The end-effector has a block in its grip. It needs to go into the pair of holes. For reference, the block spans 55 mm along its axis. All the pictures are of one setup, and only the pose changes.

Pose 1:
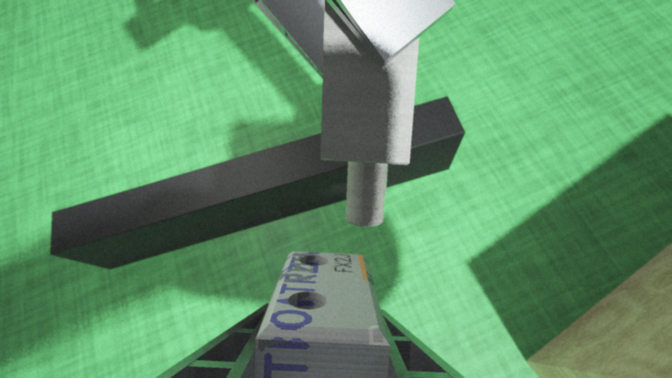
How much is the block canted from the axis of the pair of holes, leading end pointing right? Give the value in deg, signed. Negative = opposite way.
1

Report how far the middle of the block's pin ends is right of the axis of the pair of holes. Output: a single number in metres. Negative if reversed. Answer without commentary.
0.0147

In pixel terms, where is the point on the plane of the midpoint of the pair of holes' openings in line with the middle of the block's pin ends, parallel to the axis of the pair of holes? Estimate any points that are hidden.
(363, 279)

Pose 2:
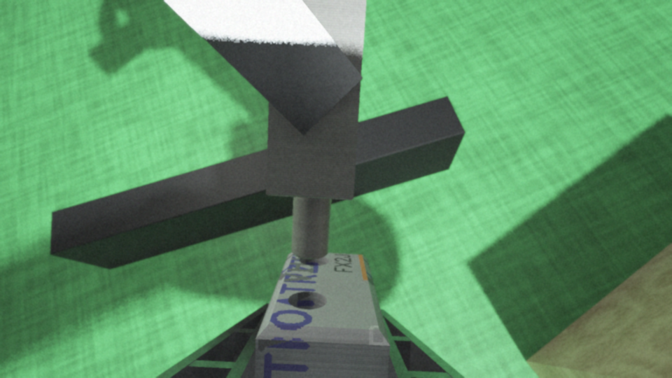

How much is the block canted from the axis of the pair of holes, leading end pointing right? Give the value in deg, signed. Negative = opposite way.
0

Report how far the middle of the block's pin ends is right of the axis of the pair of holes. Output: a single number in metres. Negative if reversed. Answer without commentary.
0.0000

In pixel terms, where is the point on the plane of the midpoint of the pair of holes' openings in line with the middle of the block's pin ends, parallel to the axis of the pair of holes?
(311, 277)

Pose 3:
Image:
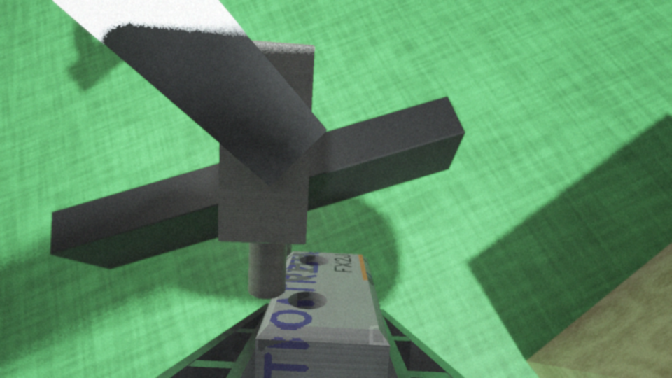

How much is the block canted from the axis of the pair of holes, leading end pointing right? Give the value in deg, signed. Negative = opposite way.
0

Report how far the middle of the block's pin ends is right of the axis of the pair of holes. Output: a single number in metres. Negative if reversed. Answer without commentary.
-0.0108

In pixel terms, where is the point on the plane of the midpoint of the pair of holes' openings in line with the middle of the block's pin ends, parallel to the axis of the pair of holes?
(272, 276)

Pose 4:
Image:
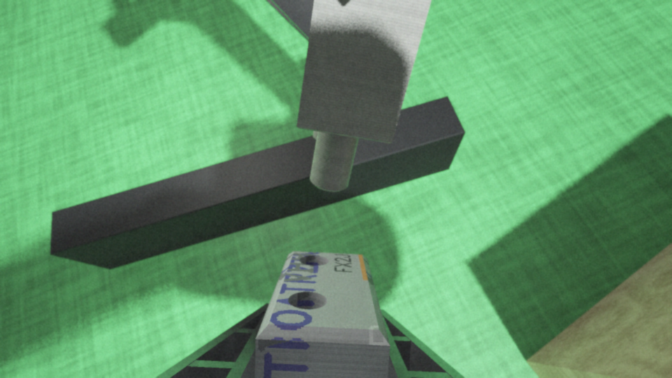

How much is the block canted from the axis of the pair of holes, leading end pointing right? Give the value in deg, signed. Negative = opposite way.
-7

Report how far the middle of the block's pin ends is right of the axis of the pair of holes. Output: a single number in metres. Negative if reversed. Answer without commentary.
0.0029

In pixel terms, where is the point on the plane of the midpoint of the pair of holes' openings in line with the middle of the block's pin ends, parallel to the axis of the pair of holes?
(321, 281)

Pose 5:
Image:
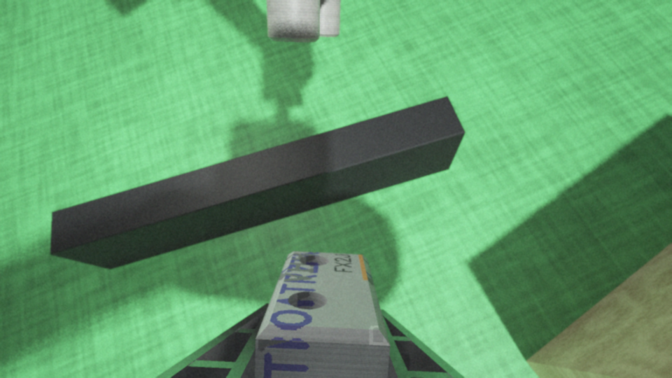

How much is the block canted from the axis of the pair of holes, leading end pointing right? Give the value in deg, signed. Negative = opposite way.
2

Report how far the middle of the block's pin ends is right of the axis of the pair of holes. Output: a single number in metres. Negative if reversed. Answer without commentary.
-0.0029

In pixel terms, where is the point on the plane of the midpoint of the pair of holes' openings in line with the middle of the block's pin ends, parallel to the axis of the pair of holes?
(298, 308)

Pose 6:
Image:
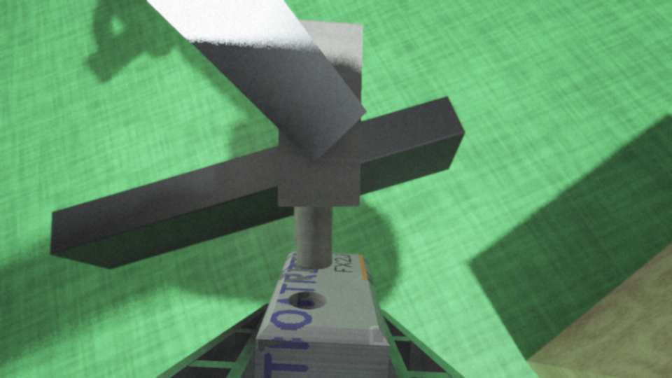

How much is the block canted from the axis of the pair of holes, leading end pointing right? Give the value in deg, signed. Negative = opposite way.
2

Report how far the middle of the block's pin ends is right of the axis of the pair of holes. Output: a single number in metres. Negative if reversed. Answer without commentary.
-0.0005

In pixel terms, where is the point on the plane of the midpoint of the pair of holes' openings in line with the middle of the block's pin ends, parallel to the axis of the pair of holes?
(309, 274)

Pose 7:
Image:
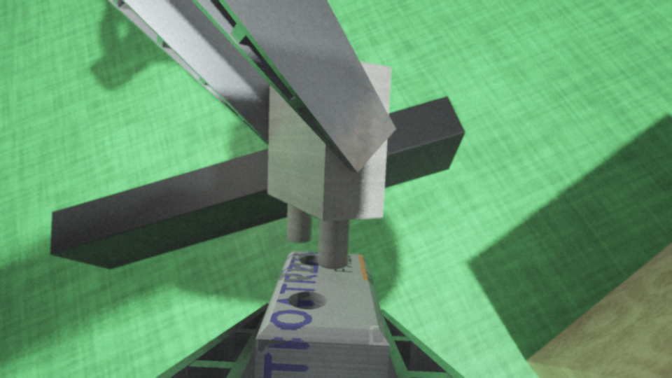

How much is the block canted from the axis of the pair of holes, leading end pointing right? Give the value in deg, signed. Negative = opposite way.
1

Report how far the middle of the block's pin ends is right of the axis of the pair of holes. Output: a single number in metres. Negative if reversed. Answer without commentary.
0.0005

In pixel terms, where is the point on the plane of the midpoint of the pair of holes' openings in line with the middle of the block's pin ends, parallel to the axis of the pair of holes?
(313, 258)

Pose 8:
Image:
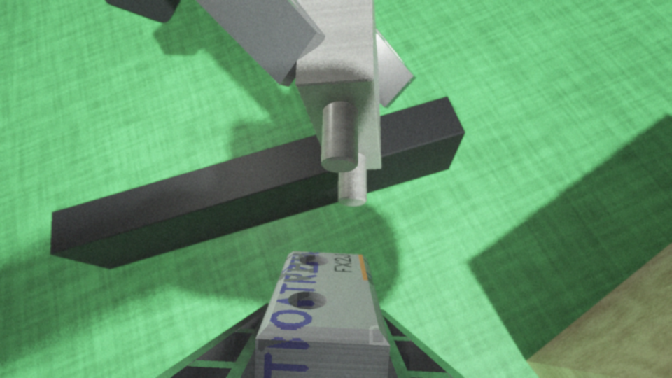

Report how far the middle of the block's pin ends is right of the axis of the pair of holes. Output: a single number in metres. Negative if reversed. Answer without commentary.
0.0085

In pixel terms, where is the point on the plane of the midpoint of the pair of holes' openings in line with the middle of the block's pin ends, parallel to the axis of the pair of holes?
(341, 278)
